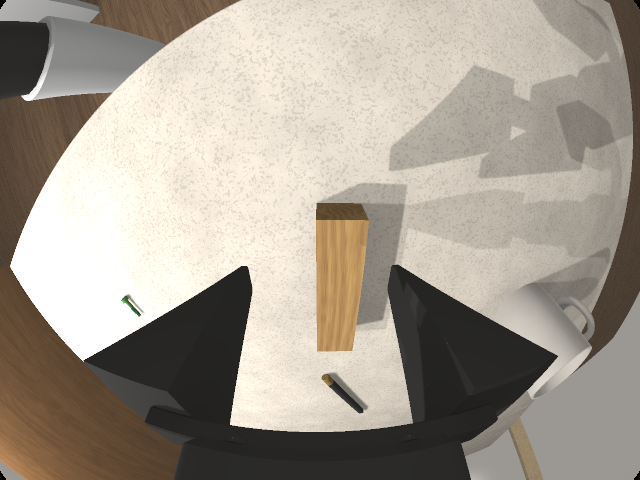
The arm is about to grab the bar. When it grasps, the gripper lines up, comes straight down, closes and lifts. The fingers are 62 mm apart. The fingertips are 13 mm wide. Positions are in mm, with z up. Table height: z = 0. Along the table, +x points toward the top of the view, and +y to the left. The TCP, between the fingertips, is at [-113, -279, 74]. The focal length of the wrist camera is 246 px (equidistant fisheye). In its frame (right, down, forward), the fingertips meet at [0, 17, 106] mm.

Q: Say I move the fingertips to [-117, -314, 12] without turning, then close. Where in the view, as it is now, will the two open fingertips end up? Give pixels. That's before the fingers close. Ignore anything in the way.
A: [326, 226] and [415, 226]

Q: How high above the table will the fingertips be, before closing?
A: 12 mm

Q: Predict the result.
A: A finger hits the bar on the way in.

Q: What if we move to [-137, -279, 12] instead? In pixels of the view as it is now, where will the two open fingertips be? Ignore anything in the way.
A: [275, 251] and [363, 251]

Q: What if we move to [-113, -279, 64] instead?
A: [255, 265] and [384, 264]

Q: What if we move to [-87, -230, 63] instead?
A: [159, 216] and [279, 211]

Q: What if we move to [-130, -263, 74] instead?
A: [226, 303] and [352, 305]
